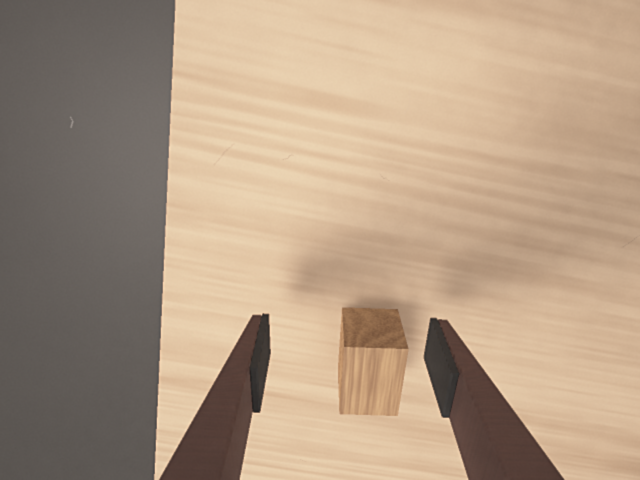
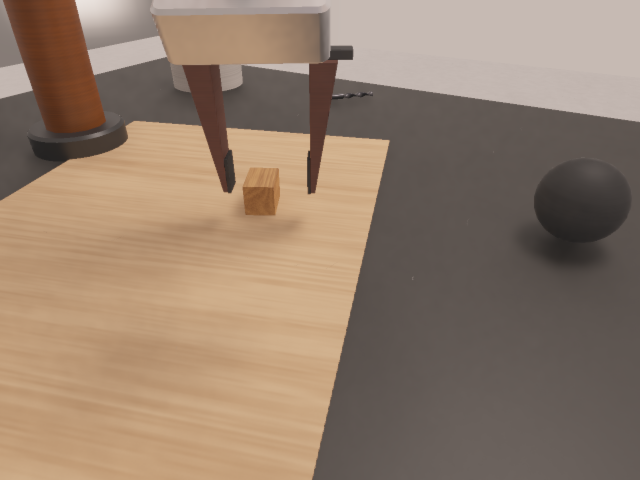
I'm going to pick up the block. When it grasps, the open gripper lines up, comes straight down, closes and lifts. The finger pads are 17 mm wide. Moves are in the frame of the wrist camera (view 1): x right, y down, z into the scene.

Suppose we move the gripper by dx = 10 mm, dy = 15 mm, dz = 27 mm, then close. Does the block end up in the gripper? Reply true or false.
true

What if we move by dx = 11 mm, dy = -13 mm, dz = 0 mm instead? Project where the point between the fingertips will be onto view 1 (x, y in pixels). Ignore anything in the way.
[381, 297]

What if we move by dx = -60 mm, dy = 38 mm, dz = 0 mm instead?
[171, 448]

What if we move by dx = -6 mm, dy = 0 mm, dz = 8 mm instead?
[329, 330]
